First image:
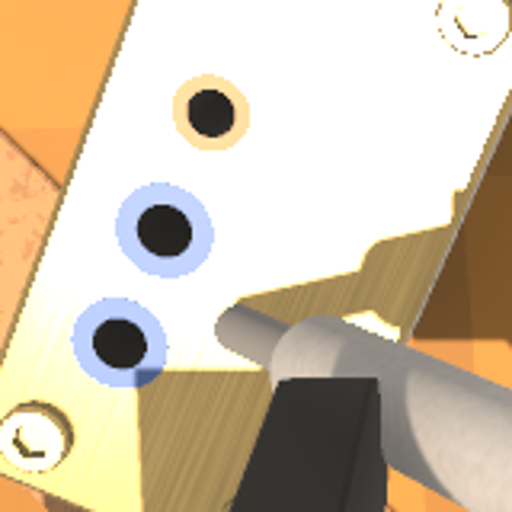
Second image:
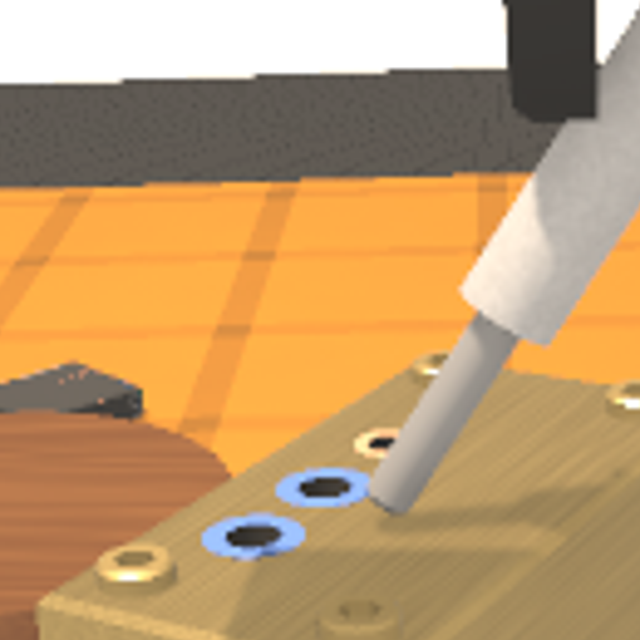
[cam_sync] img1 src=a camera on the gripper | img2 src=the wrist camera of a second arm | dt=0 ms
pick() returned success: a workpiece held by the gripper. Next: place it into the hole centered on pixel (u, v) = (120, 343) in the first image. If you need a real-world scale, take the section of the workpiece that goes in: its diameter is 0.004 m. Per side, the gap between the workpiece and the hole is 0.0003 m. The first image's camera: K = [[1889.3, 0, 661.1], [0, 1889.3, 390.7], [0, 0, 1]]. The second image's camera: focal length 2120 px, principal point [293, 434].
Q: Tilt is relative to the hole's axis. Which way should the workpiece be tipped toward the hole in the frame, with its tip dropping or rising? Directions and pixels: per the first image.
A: rising
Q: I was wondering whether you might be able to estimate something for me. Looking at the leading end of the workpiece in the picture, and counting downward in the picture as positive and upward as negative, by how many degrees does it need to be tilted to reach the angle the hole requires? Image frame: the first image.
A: -5°
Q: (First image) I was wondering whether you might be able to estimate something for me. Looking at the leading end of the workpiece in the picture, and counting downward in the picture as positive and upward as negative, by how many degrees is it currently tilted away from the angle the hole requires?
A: +5°
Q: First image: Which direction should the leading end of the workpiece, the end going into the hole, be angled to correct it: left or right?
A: right
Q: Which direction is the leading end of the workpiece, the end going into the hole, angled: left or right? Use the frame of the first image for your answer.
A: left
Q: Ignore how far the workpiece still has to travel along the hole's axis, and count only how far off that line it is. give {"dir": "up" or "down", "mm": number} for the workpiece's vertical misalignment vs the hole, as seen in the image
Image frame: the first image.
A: {"dir": "up", "mm": 2.1}
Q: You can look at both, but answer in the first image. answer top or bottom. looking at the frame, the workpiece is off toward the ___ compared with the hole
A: top
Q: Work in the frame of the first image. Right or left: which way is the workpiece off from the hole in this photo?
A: It's off to the right.
